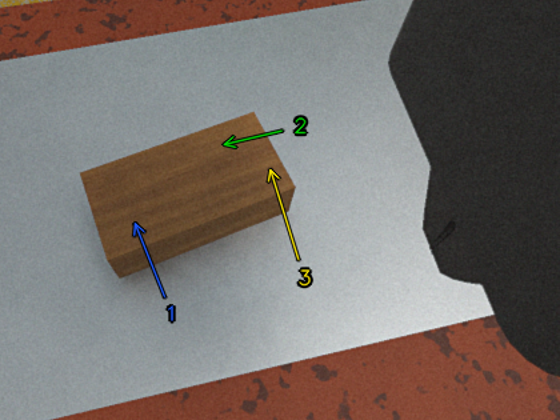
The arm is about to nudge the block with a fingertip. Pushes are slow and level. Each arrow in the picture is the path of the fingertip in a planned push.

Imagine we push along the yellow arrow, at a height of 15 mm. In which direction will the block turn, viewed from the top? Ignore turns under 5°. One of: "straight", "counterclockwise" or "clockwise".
counterclockwise
